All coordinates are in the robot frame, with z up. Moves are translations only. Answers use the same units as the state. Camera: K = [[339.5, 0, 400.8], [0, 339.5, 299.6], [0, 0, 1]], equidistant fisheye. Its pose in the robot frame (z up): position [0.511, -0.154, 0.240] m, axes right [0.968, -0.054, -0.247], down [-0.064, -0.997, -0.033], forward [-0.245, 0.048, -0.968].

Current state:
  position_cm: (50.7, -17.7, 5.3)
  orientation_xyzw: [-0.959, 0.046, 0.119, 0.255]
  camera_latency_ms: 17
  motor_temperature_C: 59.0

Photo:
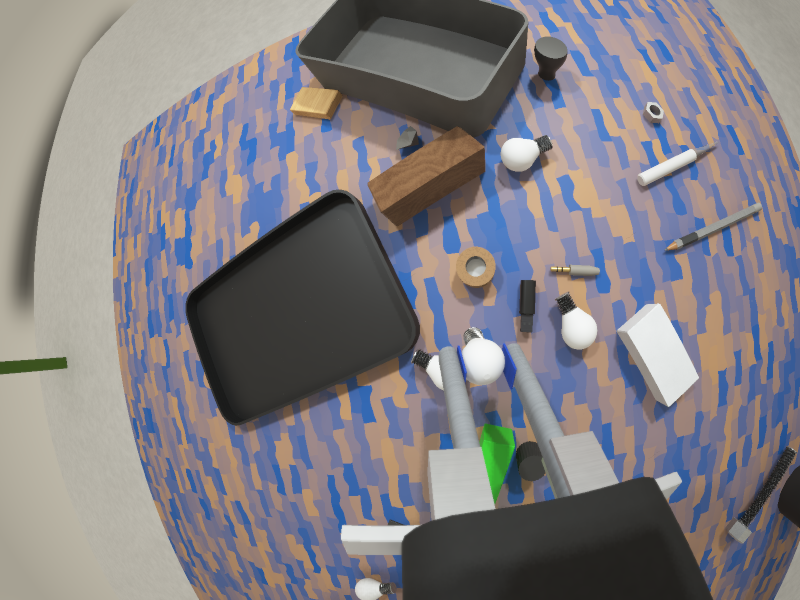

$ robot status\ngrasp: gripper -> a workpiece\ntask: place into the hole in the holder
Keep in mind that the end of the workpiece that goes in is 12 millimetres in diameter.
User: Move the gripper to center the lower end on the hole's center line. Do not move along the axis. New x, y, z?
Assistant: (51.1, -13.3, 5.3)
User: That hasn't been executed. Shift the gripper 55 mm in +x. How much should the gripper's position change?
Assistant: (5.5, 0.0, 0.0)
